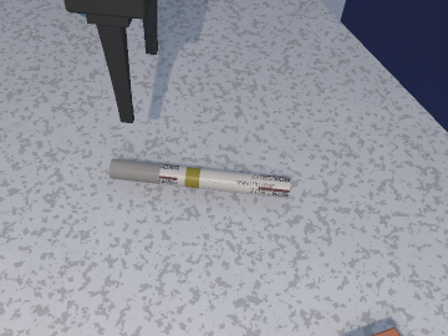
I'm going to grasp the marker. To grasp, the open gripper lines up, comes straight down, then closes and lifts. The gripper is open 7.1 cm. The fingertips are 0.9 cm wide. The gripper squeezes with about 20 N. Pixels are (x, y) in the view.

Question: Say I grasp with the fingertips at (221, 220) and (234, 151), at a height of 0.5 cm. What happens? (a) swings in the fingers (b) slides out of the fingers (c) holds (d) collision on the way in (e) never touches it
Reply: c
